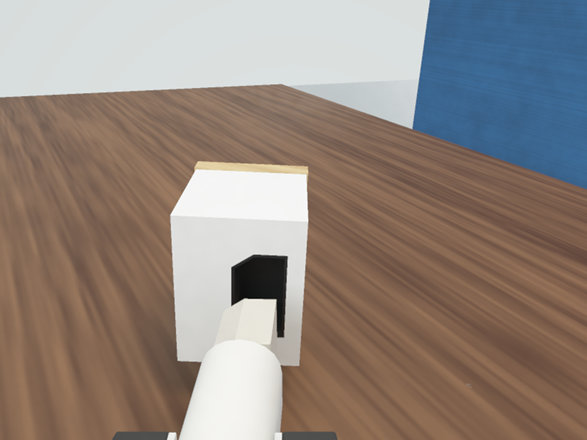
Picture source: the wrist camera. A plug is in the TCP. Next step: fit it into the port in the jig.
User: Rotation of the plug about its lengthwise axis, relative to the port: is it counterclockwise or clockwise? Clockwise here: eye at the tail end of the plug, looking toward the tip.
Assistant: counterclockwise
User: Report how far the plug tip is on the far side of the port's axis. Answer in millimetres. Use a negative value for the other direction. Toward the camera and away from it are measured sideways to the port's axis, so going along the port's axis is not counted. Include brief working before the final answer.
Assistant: Tip at (251, 338), port at (258, 297)
Gap along the axis ≈ 12.7 mm
Pushed straight in, it lands at (255, 308)
Its miss has a component of 12.0 px to the far side
Scale that way ≈ 3.37 px/mm
Offset = 12.0 / 3.37 = 3.6 mm
Answer: 3.6
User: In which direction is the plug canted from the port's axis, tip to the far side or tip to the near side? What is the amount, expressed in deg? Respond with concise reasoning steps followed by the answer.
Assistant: Tip at (251, 338)
20 mm back along its center line: (239, 401)
If it were straight, that would be at (243, 398)
The difference has a component of 2.9 px to the far side
At about 3.92 px/mm, that's 2.9 / 3.92 = 0.7 mm
Its tail end leans asin(0.7 / 20) = 2° that way, so its tip points to the near side
Answer: near side, 2°
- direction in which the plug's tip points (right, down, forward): [0.04, -0.43, 0.90]
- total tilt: 3°
